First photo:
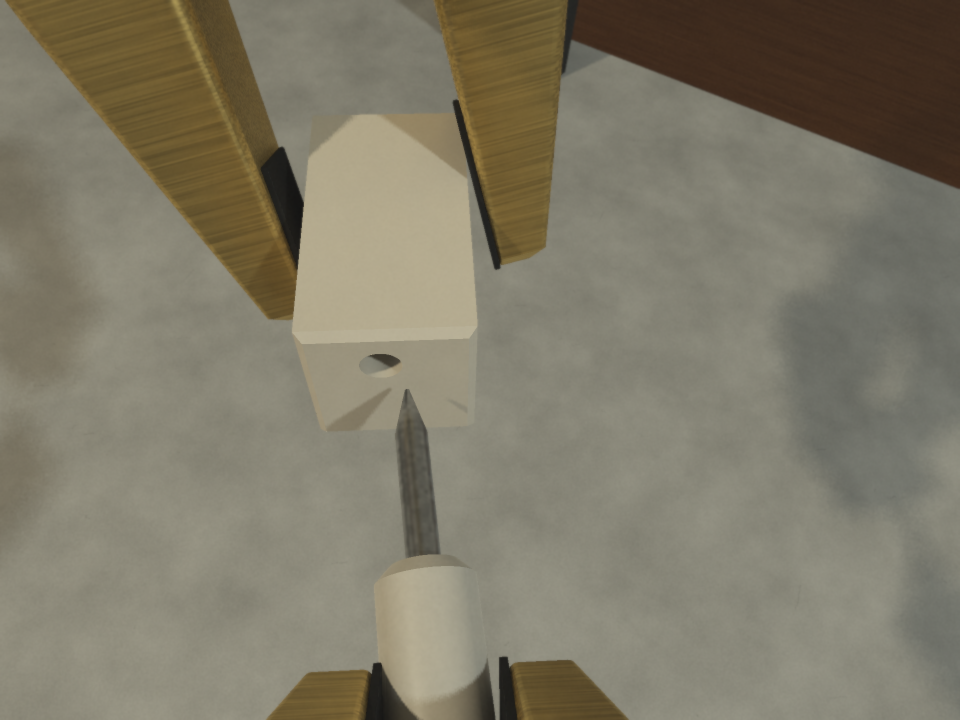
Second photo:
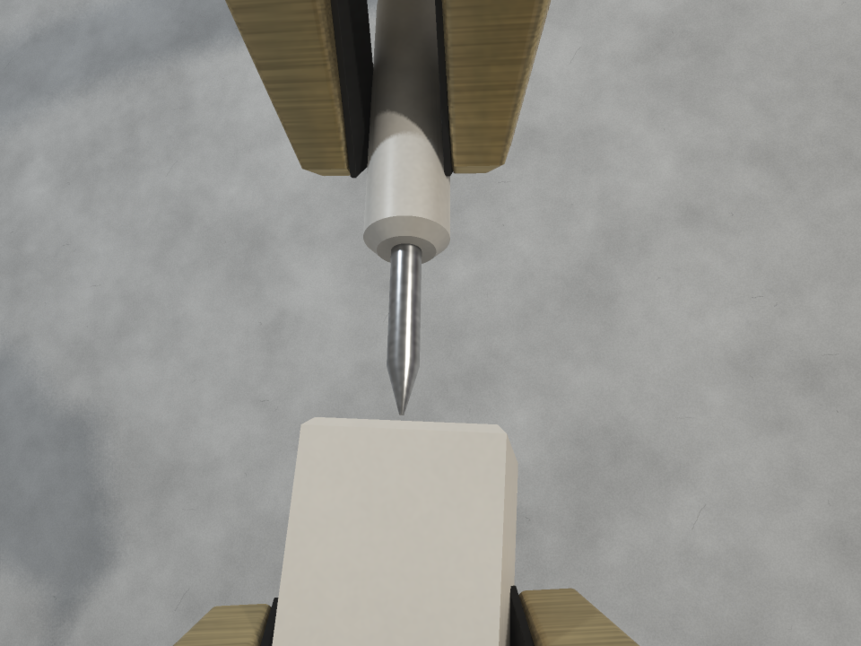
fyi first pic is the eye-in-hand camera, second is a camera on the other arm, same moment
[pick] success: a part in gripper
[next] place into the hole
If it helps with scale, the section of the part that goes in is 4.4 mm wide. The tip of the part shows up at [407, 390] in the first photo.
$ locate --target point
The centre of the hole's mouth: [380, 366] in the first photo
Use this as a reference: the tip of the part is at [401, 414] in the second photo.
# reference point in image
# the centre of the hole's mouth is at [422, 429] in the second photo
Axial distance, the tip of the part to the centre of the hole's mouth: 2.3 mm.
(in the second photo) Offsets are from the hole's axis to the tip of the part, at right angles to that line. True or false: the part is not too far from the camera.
False

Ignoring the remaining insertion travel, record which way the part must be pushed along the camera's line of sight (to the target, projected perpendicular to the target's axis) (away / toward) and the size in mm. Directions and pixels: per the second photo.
Toward, 3.4 mm

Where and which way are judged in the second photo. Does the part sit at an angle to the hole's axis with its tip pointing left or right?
right

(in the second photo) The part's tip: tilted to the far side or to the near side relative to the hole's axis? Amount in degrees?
near side, 6°

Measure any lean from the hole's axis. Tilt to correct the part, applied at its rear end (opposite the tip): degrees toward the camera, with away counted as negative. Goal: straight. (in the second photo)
6°
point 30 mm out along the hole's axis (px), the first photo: [377, 581]
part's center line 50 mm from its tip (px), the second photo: [410, 110]
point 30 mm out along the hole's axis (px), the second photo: [438, 213]
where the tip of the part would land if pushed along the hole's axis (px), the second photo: [400, 432]
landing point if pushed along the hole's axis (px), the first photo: [406, 376]

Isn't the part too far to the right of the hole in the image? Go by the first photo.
Yes

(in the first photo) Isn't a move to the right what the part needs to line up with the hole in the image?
No
